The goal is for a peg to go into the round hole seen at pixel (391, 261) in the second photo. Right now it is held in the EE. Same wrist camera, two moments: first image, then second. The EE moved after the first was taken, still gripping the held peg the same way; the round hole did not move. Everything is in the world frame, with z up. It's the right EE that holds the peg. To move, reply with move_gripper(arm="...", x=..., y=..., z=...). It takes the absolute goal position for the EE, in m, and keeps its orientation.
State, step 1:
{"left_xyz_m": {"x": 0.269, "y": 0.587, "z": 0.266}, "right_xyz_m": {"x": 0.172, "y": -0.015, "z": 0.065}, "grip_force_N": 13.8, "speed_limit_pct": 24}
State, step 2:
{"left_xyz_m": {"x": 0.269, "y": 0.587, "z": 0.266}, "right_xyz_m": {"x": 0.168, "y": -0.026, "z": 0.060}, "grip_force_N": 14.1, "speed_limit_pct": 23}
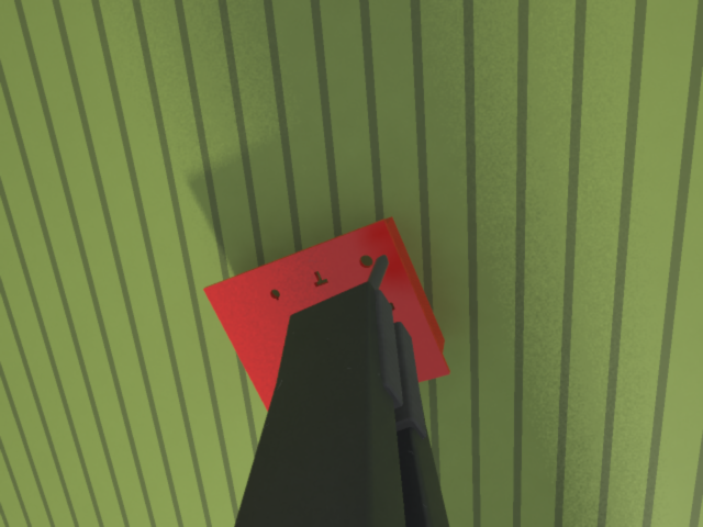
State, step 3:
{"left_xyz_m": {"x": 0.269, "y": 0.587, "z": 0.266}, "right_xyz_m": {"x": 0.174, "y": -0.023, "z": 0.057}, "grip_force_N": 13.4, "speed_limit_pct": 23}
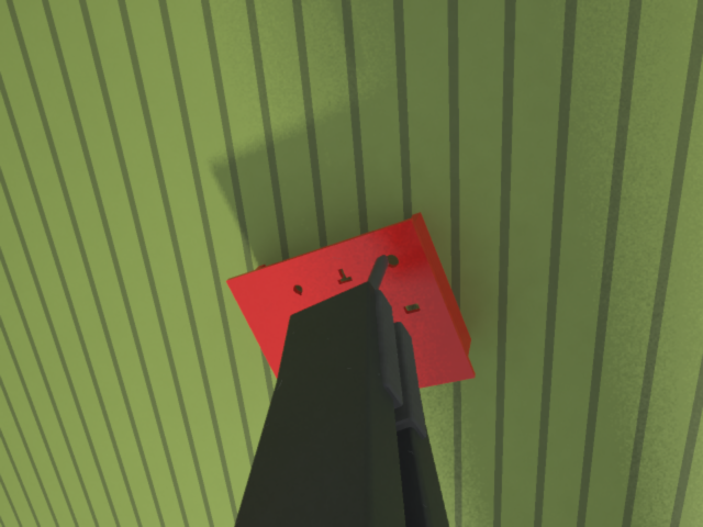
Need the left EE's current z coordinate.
0.266 m

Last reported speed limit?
23%

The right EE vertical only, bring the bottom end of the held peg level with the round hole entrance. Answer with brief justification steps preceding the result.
Now at {"x": 0.174, "y": -0.023, "z": 0.057}
Move by {"x": 0.000, "y": 0.000, "z": -0.007}
x: 0.174 + 0.000 = 0.174
y: -0.023 + 0.000 = -0.023
z: 0.057 - 0.007 = 0.050
=> move_gripper(arm="right", x=0.174, y=-0.023, z=0.050)
